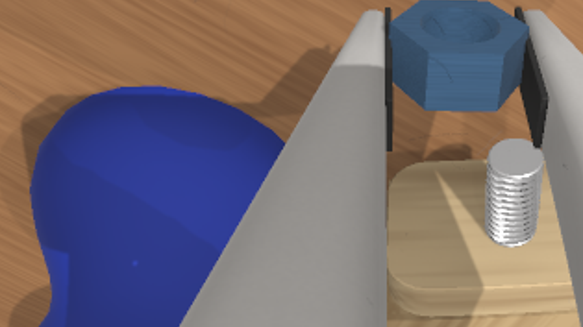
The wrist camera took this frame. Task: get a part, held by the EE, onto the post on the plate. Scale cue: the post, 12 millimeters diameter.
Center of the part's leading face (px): (455, 81)
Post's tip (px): (515, 156)
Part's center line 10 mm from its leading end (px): (460, 25)
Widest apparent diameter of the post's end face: 56 px
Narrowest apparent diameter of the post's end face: 40 px
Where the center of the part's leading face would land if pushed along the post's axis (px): (456, 211)
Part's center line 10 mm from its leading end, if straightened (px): (454, 31)
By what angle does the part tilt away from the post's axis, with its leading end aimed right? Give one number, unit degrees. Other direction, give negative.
-5
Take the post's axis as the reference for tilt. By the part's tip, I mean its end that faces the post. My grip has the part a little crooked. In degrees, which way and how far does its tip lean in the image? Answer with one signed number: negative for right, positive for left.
5°
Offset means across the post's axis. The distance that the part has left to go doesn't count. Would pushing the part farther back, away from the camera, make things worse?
No
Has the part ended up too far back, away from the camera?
No
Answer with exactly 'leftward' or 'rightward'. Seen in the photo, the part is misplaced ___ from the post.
leftward
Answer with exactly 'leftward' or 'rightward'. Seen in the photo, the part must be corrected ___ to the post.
rightward
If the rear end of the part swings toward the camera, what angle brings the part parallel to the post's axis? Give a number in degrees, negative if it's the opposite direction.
10
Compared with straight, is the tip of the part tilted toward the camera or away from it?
The tip is tilted 10° toward the camera.
